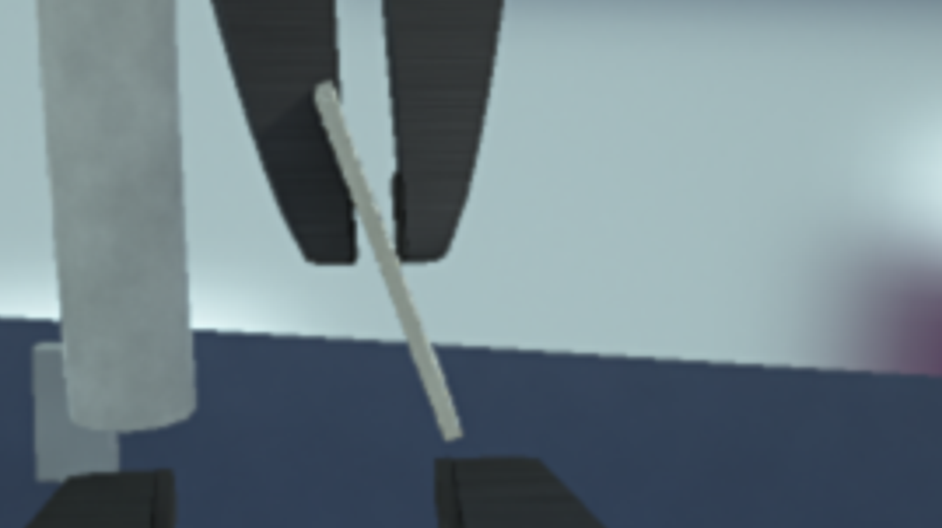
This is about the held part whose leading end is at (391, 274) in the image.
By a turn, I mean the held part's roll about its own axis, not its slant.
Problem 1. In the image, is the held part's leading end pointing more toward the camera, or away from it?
Toward
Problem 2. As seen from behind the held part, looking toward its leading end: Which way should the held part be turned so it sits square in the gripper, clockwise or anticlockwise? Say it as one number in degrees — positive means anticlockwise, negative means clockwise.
+21
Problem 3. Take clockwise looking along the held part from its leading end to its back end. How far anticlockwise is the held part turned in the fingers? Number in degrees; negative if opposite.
+21
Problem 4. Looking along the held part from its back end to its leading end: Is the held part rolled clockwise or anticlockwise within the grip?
Clockwise
